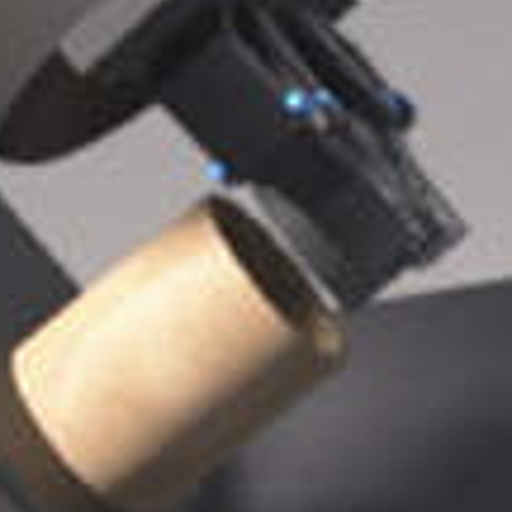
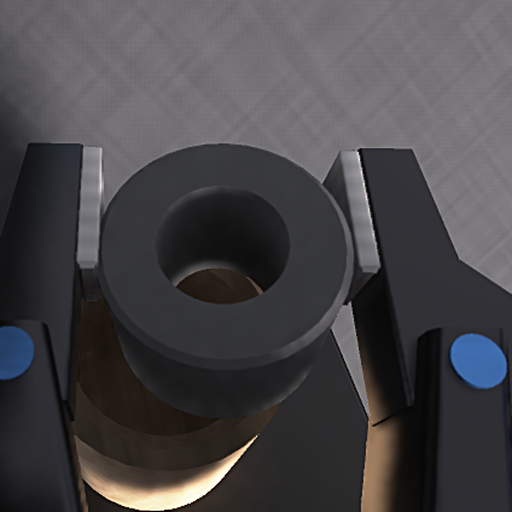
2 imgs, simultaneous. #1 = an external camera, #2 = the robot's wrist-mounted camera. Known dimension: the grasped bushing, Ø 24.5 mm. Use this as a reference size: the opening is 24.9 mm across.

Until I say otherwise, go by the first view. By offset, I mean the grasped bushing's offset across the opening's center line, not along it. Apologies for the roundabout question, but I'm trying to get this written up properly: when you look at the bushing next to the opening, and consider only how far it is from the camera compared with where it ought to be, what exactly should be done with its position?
Move it farther from the camera
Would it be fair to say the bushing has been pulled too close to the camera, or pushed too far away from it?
pulled
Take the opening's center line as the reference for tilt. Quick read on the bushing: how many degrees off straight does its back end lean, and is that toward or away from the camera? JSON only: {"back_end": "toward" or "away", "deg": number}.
{"back_end": "away", "deg": 6.4}
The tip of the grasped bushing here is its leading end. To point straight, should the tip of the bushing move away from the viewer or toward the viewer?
away
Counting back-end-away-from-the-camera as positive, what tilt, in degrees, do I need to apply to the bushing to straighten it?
-6.4 degrees
